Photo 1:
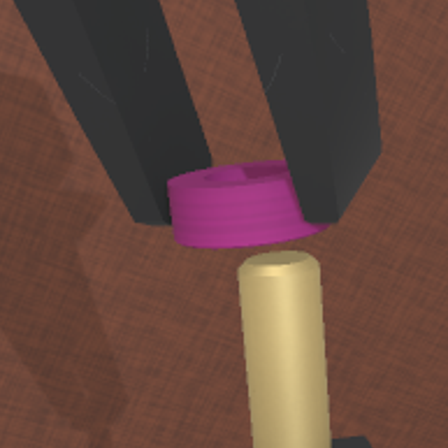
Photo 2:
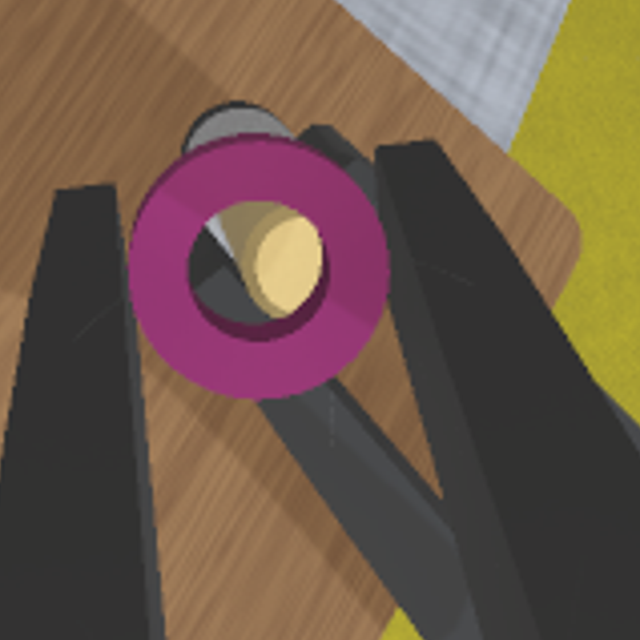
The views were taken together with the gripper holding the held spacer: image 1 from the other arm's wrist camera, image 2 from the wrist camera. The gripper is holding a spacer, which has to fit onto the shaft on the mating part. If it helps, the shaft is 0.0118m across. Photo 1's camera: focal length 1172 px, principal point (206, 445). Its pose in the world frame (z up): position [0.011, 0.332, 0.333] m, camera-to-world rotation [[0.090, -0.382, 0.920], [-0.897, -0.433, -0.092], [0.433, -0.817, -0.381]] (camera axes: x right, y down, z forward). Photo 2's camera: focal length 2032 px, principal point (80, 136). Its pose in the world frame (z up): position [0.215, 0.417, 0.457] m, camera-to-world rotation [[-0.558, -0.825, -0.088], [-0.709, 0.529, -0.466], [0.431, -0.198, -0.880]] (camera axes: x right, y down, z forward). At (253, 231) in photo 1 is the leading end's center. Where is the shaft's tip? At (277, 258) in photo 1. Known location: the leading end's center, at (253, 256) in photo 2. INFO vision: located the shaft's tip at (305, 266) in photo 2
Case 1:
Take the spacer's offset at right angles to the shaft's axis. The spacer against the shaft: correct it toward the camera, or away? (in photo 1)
toward the camera

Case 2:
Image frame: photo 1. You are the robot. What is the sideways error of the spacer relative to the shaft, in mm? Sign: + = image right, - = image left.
-3.2 mm
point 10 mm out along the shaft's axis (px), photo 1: (272, 187)
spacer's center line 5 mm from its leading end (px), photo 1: (249, 196)
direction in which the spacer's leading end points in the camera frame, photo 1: [0.12, 0.93, 0.35]
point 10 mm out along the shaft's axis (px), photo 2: (316, 283)
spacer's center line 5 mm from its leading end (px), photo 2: (256, 265)
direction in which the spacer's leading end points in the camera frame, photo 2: [0.03, -0.10, 0.99]
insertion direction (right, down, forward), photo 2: [0.01, -0.09, 1.00]
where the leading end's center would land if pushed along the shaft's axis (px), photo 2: (250, 251)
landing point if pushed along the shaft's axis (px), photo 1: (255, 254)
